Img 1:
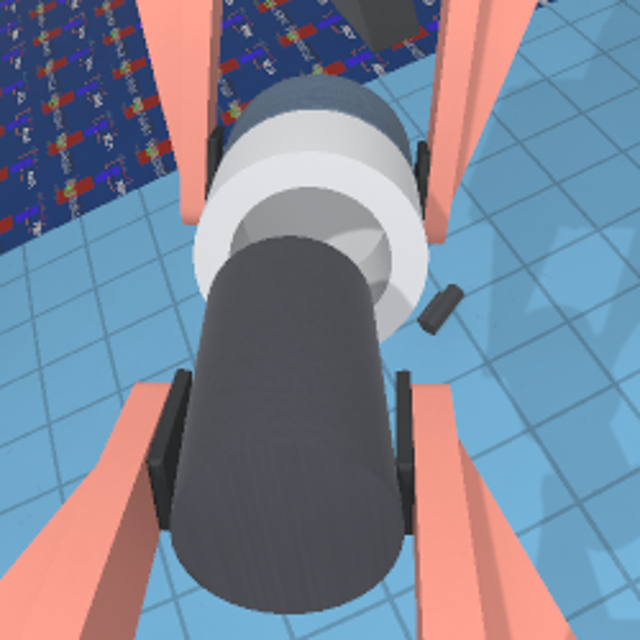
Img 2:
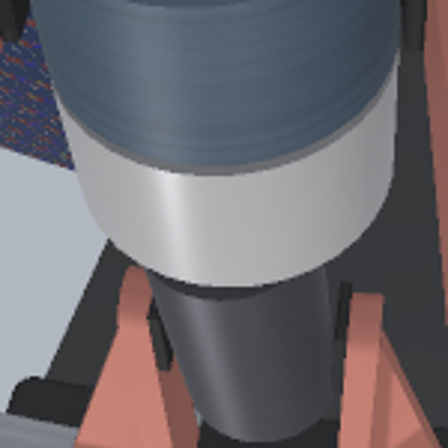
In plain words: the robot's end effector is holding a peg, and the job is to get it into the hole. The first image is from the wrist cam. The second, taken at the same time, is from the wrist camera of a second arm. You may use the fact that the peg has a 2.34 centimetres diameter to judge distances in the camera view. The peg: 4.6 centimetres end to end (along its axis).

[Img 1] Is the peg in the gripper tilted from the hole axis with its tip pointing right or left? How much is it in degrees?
left, 3 degrees
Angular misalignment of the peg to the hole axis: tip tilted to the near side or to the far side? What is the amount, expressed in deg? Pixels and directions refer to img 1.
0 degrees
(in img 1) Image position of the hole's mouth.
(310, 262)
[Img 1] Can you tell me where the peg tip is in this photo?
(289, 311)
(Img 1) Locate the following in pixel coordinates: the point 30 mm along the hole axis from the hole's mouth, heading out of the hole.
(301, 369)
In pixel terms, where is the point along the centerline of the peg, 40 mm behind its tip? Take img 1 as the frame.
(287, 500)
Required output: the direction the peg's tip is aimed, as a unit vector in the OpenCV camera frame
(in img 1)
[-0.08, -0.42, 0.91]
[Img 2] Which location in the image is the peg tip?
(226, 223)
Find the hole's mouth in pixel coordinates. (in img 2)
(235, 154)
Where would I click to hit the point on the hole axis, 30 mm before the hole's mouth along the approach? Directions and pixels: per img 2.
(251, 283)
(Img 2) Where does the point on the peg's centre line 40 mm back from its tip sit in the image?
(258, 362)
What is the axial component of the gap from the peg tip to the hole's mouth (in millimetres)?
15 mm
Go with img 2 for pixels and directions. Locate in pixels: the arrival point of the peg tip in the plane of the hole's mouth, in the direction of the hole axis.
(215, 152)
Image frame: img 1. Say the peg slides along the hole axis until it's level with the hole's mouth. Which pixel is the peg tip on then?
(295, 263)
